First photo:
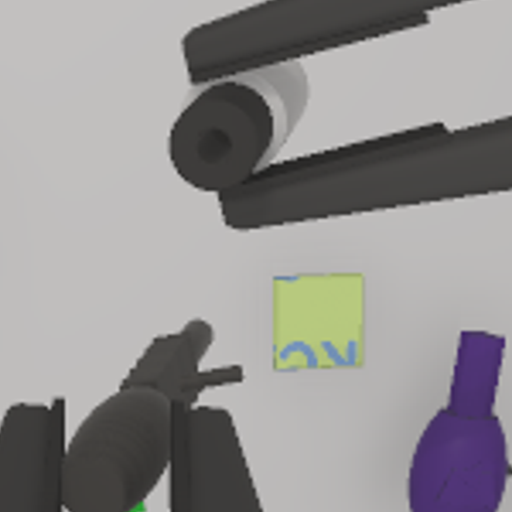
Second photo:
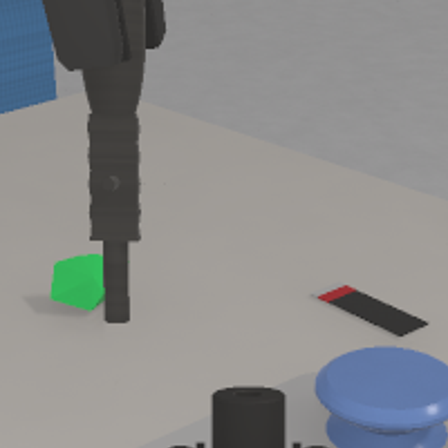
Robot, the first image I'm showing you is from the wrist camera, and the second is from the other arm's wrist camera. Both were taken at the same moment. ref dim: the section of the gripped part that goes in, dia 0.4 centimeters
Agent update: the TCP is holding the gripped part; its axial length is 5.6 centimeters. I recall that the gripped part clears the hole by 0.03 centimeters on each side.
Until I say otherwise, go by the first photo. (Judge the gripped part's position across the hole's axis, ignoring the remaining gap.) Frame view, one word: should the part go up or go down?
up
